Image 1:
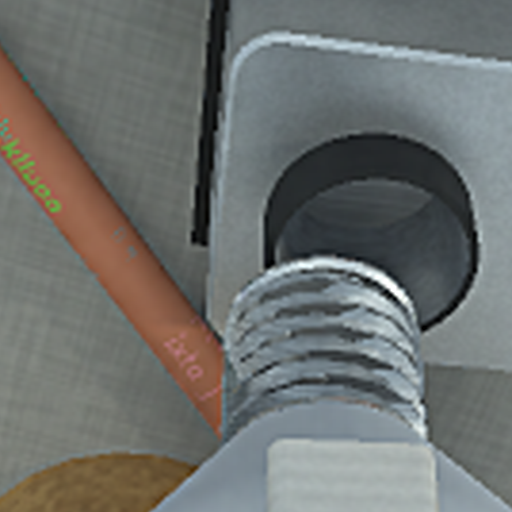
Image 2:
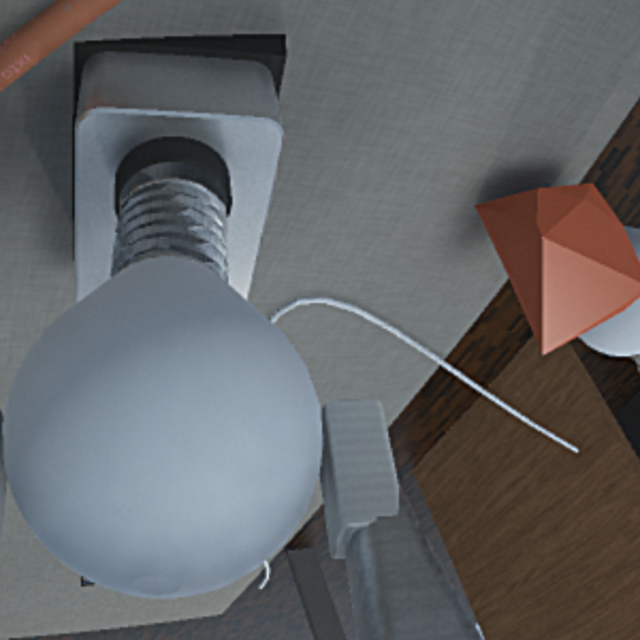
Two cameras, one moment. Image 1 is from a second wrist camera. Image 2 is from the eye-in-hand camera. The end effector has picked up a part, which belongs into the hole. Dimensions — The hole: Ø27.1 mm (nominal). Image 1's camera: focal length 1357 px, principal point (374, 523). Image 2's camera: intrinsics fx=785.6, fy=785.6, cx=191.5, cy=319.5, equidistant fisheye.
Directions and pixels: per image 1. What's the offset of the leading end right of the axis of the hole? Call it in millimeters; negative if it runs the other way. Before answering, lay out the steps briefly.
Leading end at (321, 326), hole at (372, 262)
Gap along the axis ≈ 13.3 mm
Pushed straight in, it lands at (318, 263)
Its miss has a component of 53.2 px left
Scale that way ≈ 7.22 px/mm
Offset = 53.2 / 7.22 = 7.4 mm
Final answer: -7.4
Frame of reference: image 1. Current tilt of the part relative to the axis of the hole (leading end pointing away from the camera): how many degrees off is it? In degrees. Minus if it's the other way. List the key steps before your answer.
Leading end at (321, 326)
10 mm back along its center line: (323, 381)
If it were straight, that would be at (324, 378)
The difference has a component of 2.8 px away from the camera
At about 5.86 px/mm, that's 2.8 / 5.86 = 0.5 mm
Its tail end leans asin(0.5 / 10) = 3° that way, so its leading end points towards the camera
Final answer: -3
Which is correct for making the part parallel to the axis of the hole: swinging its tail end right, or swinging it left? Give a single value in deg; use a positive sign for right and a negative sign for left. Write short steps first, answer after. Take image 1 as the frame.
Leading end at (321, 326)
10 mm back along its center line: (323, 381)
If it were straight, that would be at (324, 378)
The difference has a component of 0.9 px left
At about 7.87 px/mm, that's 0.9 / 7.87 = 0.1 mm
Its tail end leans asin(0.1 / 10) = 1° that way, so its leading end points right
Final answer: 1
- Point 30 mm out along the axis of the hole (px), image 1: (385, 414)
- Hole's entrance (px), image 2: (173, 204)
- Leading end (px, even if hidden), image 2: (172, 217)
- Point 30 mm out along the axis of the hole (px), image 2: (175, 292)
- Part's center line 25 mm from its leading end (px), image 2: (168, 297)
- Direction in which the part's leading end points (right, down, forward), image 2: [0.01, -0.76, 0.65]
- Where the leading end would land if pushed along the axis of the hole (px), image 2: (171, 181)
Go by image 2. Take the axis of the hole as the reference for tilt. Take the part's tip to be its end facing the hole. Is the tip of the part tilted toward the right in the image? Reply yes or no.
yes
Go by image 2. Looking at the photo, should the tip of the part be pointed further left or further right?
It should be pointed further left.
